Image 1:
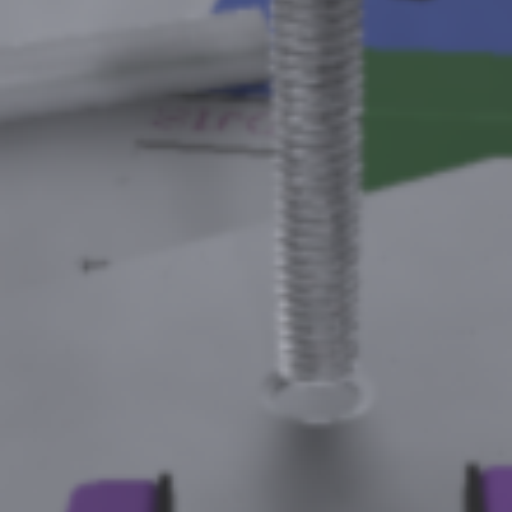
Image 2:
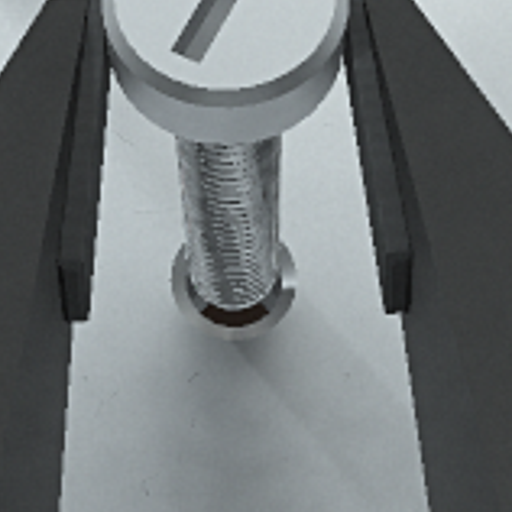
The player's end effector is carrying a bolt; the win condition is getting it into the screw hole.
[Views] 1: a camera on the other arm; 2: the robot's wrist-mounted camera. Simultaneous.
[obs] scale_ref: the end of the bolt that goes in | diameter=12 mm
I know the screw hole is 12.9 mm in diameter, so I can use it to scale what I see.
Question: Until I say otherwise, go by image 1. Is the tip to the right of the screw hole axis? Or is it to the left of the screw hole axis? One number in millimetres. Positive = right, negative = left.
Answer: 0
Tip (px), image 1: (317, 368)
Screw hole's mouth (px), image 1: (316, 392)
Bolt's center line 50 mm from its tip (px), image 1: (317, 21)
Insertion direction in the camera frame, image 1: [0.00, 0.77, 0.64]
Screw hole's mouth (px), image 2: (233, 278)
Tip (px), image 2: (233, 267)
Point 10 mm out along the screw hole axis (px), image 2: (232, 250)
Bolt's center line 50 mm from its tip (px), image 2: (227, 91)
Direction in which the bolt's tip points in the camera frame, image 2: [0.05, 0.55, 0.84]
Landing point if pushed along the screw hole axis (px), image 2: (233, 278)
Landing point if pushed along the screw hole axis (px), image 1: (317, 392)
